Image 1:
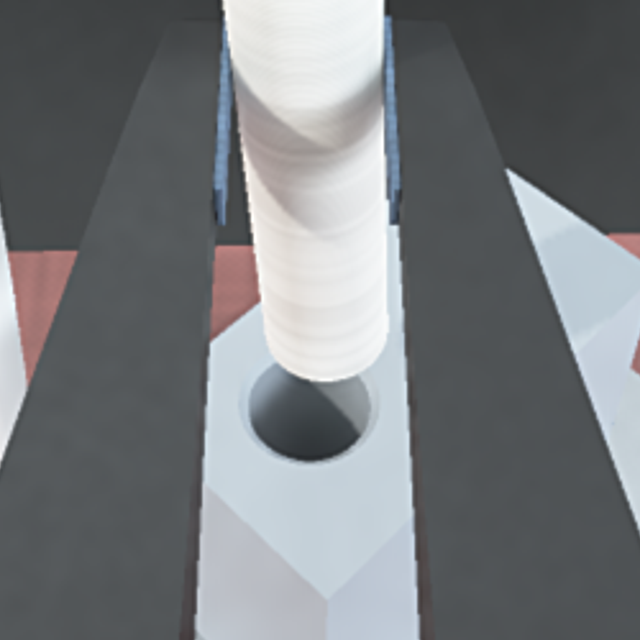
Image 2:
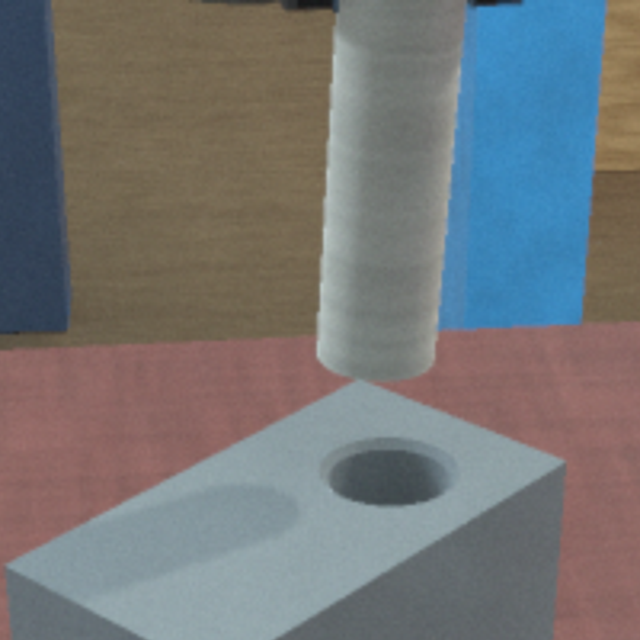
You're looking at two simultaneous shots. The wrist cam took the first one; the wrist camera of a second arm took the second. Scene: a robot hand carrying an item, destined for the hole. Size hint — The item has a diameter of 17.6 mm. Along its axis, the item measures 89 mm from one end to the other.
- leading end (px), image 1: [326, 328]
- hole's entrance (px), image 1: [309, 401]
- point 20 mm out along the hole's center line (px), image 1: [309, 326]
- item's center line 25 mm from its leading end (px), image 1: [318, 219]
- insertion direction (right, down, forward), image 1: [0.00, 0.70, 0.71]
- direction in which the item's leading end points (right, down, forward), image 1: [0.05, 0.70, 0.71]
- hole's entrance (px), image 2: [389, 471]
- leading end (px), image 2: [375, 355]
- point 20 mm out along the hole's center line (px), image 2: [392, 352]
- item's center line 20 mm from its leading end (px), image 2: [384, 227]
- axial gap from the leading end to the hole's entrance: 20 mm
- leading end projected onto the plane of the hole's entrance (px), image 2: [373, 471]
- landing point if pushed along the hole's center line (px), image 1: [325, 401]
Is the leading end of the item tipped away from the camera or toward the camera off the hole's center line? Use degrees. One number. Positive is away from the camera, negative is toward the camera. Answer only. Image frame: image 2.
-0.7
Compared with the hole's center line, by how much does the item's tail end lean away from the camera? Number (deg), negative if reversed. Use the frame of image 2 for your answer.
0.7
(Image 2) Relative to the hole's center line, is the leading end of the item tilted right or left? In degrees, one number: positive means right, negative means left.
-2.8
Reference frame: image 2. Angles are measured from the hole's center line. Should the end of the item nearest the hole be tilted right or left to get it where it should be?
right
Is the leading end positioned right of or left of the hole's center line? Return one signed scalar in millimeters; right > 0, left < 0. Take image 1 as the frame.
2
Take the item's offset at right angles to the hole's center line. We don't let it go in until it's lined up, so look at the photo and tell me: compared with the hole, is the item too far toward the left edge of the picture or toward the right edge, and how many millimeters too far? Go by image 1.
Toward the right edge, 2 mm
